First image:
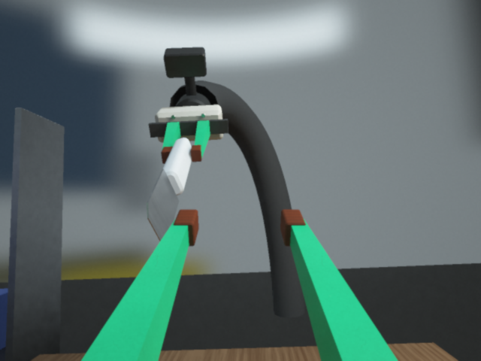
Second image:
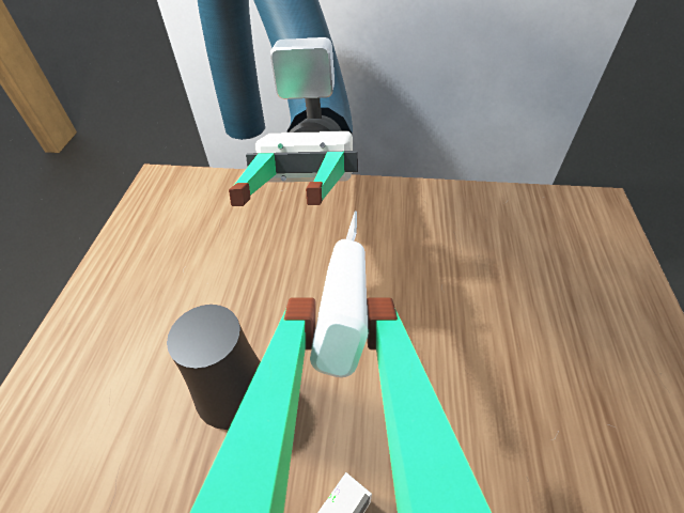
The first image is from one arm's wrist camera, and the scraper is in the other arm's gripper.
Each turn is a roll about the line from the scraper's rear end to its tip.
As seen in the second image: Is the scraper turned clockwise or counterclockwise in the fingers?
clockwise
